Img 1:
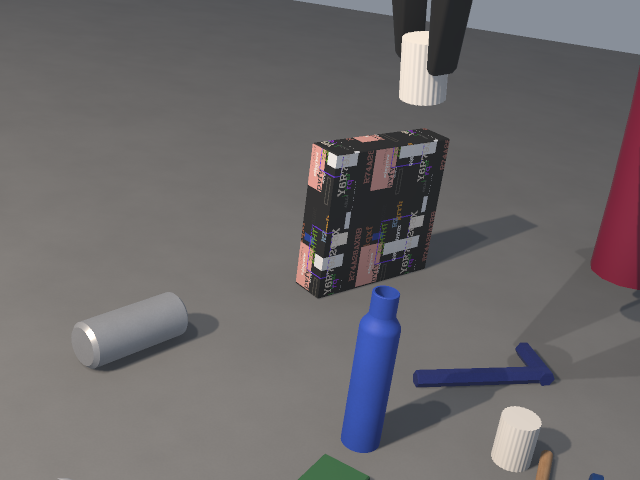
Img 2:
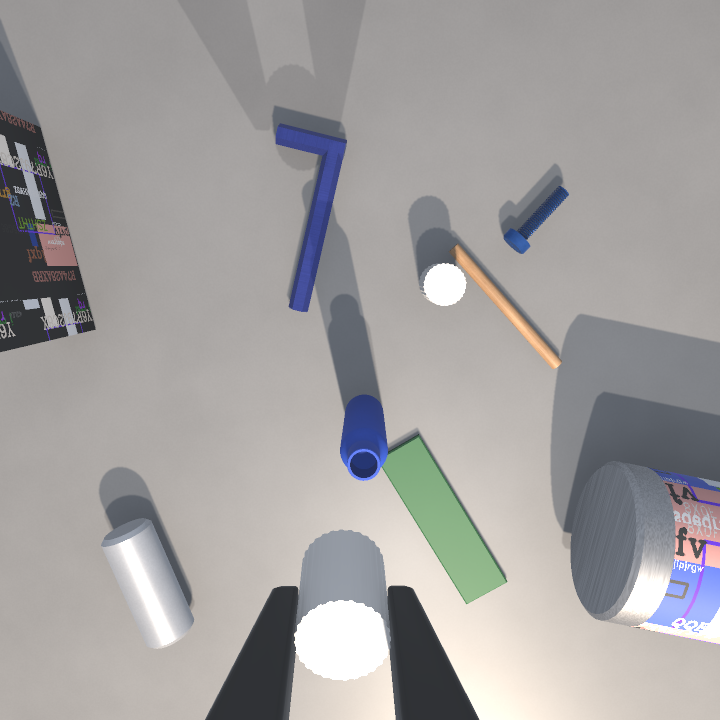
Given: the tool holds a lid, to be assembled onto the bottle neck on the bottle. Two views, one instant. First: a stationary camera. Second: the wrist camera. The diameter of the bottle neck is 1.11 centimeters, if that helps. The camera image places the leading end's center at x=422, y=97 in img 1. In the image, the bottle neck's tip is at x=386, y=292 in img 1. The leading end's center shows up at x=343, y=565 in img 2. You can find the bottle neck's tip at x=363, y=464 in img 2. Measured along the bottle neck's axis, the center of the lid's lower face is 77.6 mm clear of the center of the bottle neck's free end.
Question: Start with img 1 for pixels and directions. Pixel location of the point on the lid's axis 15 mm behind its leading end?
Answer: x=425, y=56
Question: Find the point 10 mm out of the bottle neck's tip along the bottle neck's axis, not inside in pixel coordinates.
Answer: x=390, y=269
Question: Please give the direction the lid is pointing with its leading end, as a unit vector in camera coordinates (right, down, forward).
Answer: [0.00, 0.87, 0.50]
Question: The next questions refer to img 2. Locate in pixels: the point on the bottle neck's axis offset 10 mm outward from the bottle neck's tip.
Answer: x=363, y=474
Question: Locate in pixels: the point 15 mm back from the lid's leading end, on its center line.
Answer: x=342, y=614
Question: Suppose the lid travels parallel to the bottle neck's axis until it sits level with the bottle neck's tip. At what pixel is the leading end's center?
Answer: x=351, y=454
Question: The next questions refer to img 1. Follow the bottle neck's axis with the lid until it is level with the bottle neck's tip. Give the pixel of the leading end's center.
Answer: x=388, y=286
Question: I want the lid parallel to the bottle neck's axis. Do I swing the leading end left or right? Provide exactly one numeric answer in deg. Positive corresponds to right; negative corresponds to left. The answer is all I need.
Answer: -6
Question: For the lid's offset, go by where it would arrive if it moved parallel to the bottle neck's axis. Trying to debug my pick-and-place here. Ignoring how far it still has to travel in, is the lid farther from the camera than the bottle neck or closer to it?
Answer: Farther
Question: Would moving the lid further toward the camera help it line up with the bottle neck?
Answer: Yes
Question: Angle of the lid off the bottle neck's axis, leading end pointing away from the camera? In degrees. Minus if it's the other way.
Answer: +6
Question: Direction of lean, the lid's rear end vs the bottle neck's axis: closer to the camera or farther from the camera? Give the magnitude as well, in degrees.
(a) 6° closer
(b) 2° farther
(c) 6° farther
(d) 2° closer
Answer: a
